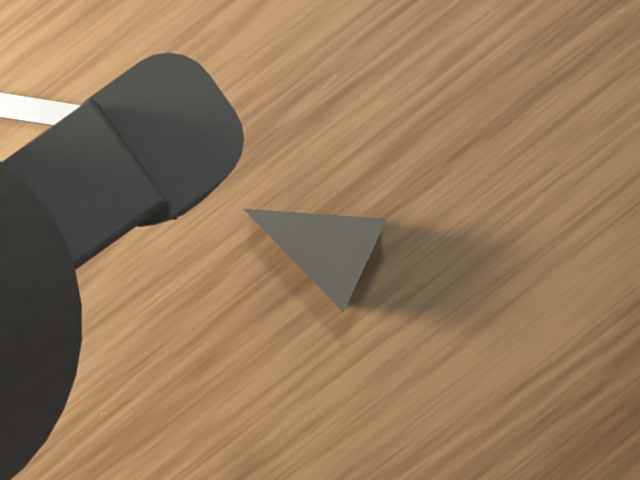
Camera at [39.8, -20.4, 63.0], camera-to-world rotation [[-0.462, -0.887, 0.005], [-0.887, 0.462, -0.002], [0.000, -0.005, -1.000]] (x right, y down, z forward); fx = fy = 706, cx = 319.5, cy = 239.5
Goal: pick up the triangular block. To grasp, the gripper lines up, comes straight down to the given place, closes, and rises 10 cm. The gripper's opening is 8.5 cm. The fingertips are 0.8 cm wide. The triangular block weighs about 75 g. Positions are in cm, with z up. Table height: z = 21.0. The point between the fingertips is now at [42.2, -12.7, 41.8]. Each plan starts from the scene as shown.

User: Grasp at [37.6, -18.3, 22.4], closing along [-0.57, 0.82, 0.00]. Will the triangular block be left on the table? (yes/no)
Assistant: yes

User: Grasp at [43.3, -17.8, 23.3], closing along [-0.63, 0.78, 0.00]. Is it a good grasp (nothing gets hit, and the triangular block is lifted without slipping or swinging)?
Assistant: Yes.

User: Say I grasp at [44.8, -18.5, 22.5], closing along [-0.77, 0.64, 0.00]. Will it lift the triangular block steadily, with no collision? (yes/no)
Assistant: no

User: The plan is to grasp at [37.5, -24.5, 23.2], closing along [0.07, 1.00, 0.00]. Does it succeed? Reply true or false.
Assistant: false
